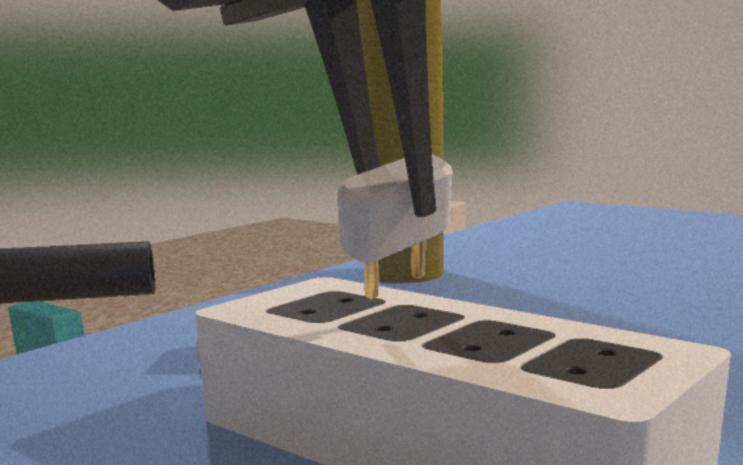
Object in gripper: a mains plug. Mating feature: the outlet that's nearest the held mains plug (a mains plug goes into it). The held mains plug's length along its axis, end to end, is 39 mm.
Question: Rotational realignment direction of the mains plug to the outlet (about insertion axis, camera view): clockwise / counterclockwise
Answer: counterclockwise

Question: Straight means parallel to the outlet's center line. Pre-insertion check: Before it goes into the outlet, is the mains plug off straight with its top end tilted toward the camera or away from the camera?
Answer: Its top end is tilted 20° toward the camera.

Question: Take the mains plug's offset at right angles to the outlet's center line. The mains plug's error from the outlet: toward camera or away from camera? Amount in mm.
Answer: Toward camera, 4 mm.

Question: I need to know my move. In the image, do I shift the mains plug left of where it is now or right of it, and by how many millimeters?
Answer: Right of it, 2 mm

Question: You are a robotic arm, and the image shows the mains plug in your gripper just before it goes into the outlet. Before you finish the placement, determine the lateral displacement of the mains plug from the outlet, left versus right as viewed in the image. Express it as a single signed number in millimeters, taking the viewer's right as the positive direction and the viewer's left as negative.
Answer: -2 mm
